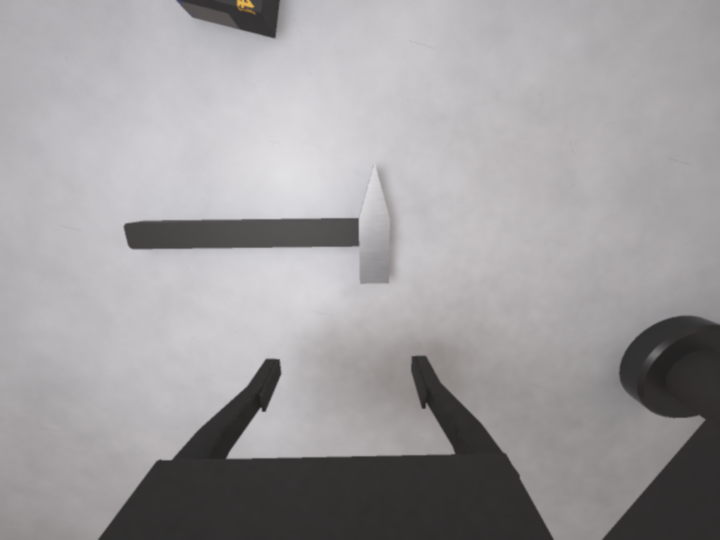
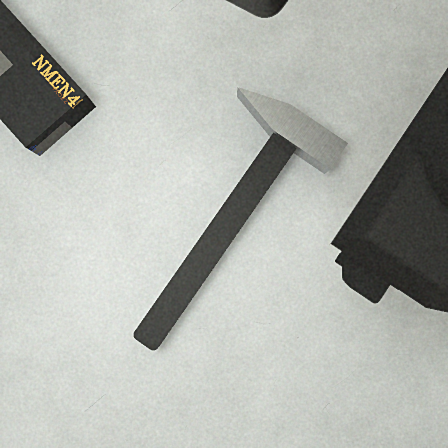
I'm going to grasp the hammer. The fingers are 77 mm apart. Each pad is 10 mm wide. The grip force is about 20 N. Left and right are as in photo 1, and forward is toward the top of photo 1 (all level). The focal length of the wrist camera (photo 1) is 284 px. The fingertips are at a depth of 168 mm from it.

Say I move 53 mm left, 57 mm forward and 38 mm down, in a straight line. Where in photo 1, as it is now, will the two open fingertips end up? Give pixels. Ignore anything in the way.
(209, 257) and (325, 254)

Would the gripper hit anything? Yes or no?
No
